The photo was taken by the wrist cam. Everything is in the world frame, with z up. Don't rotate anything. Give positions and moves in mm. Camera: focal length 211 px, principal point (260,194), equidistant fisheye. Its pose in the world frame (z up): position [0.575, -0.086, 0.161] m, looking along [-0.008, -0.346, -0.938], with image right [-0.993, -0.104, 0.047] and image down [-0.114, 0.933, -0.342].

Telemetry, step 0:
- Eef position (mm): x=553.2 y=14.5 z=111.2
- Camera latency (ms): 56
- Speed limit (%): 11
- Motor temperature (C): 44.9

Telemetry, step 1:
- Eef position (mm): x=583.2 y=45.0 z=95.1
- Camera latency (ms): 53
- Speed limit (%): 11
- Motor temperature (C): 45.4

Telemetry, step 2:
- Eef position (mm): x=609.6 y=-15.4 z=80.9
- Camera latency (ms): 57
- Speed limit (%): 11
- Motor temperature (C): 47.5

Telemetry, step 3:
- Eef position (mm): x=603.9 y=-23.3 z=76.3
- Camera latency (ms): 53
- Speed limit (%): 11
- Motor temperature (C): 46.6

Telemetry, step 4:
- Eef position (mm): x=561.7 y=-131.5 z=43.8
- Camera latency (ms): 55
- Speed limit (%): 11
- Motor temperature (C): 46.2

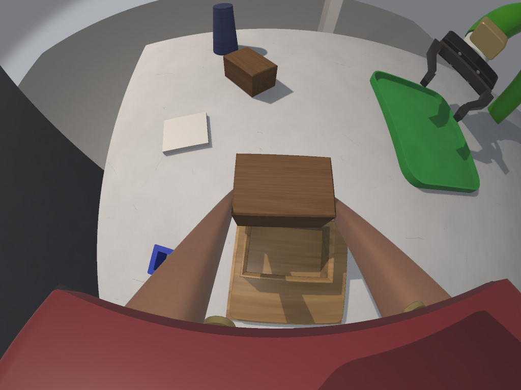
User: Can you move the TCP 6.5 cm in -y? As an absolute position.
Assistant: x=561.7 y=-196.5 z=43.8

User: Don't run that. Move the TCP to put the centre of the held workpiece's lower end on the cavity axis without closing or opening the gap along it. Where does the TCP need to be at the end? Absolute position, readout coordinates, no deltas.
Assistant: x=551.9 y=-102.7 z=43.8
